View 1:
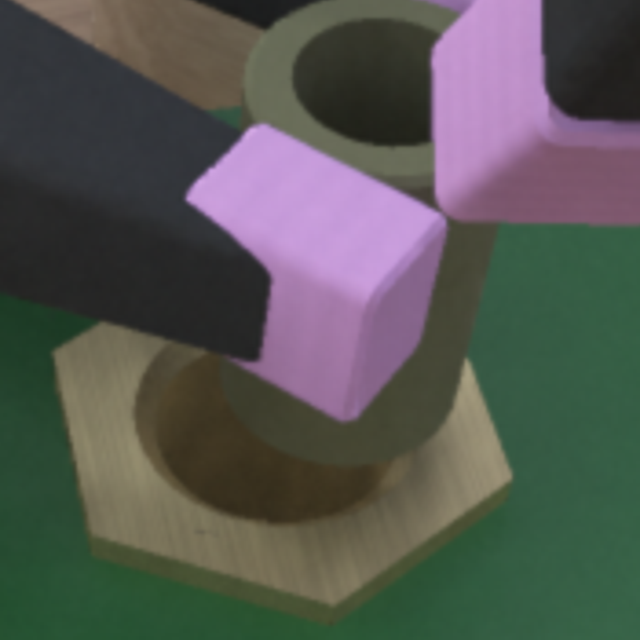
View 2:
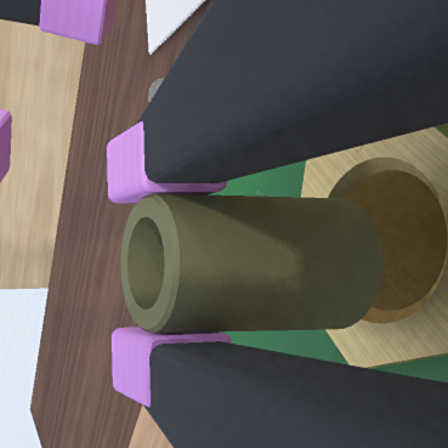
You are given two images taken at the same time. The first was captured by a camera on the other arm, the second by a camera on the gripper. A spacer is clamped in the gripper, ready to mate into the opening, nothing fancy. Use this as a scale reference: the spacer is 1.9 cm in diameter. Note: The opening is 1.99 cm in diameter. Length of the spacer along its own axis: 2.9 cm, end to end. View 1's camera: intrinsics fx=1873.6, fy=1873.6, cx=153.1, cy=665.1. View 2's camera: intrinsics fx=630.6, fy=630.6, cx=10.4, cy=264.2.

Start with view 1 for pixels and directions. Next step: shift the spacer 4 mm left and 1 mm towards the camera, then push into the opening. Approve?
Yes. It's already straight, so go ahead.
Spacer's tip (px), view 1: (338, 371)
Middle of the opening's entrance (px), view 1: (277, 413)
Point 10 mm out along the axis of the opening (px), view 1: (287, 325)
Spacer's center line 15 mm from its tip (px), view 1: (361, 234)
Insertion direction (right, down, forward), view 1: [-0.02, 0.56, 0.83]
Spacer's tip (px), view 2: (332, 263)
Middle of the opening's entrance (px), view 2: (374, 240)
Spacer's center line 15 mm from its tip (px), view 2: (237, 263)
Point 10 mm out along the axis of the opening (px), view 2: (312, 241)
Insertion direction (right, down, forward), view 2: [0.98, -0.02, 0.22]
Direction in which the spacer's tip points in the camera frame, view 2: [0.98, 0.00, 0.19]
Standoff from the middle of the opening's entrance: 4 mm
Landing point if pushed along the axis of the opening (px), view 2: (357, 263)
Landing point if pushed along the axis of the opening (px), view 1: (333, 408)
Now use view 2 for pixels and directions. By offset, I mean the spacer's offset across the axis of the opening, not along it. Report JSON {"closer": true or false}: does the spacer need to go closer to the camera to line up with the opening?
{"closer": true}
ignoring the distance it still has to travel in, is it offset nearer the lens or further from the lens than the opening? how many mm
further from the lens, 3 mm
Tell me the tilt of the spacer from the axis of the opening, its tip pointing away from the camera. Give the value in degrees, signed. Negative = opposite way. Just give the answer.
-1.4
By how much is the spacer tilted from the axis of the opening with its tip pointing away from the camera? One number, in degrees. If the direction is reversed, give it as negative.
-1.4
